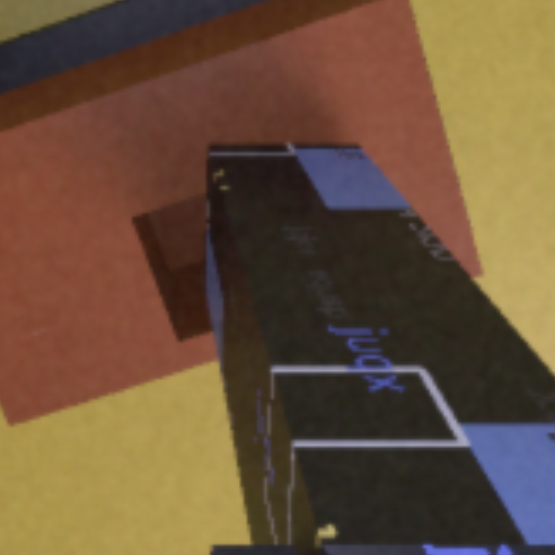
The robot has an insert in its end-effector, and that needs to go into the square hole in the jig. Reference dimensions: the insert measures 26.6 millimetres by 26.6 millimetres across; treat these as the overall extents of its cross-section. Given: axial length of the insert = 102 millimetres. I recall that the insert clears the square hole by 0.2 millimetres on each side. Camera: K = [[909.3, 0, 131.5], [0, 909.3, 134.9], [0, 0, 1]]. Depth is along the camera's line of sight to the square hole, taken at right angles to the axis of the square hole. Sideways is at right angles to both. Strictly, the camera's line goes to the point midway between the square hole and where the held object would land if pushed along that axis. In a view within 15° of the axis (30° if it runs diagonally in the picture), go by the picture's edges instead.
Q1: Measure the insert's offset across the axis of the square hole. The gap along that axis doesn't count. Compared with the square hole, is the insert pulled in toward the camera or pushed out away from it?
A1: Pulled in
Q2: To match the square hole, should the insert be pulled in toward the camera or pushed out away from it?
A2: Pushed out
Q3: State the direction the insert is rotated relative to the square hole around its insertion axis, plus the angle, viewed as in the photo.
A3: clockwise, 20°
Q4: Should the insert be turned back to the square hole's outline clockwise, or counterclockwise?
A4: counterclockwise
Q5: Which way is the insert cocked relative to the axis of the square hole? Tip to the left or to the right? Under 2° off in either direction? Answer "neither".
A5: neither
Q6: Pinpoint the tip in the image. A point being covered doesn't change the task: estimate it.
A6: (278, 213)
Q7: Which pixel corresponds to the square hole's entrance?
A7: (223, 258)
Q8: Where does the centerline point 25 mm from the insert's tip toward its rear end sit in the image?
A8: (303, 270)
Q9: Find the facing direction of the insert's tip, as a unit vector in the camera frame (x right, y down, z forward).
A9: [0.00, -0.27, 0.96]
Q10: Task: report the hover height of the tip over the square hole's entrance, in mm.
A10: 1.4 mm
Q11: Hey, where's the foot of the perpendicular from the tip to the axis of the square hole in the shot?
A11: (224, 261)
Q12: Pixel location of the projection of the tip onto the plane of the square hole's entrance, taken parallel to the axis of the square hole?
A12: (277, 210)
